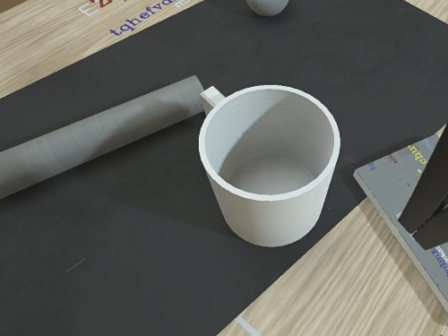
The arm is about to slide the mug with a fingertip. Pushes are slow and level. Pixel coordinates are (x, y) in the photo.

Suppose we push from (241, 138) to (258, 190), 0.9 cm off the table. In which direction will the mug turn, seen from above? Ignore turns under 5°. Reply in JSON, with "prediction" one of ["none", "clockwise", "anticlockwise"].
{"prediction": "anticlockwise"}
